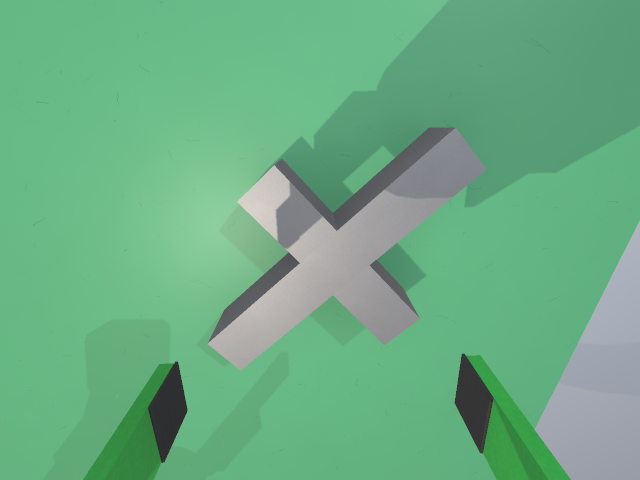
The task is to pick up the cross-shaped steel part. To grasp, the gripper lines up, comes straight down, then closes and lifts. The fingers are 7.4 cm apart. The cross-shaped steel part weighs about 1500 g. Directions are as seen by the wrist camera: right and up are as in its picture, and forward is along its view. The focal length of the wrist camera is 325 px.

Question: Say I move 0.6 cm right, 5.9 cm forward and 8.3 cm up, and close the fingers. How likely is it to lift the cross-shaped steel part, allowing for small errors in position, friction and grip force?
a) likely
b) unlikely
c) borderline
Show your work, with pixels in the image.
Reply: Open fingertips: [251, 142] and [414, 138]
Their height above the table: 2.2 cm
Way in: a finger hits the cross-shaped steel part at [421, 157].
Answer: b
